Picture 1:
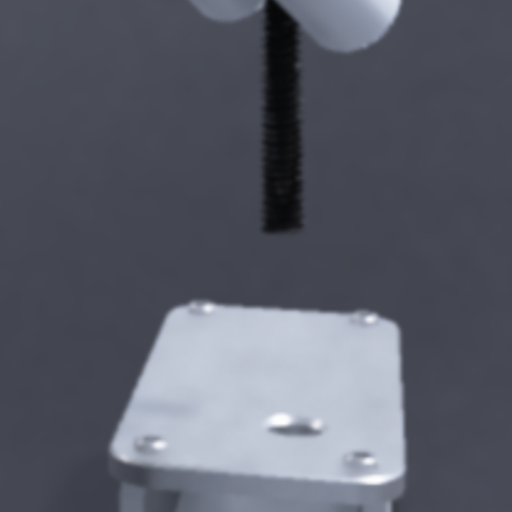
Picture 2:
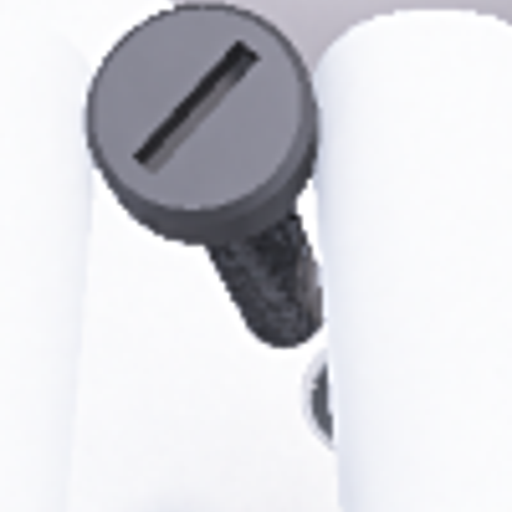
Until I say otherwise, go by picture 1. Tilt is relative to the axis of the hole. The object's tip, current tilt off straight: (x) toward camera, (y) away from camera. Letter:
x

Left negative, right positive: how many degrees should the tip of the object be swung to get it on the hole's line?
-3.2°

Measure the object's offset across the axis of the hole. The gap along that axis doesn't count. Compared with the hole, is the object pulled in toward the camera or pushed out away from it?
Pushed out

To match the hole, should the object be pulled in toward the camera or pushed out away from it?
Pulled in

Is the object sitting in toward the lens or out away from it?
out

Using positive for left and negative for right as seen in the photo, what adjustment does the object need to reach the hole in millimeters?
-3 mm

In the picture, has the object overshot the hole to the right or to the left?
It has overshot to the left.
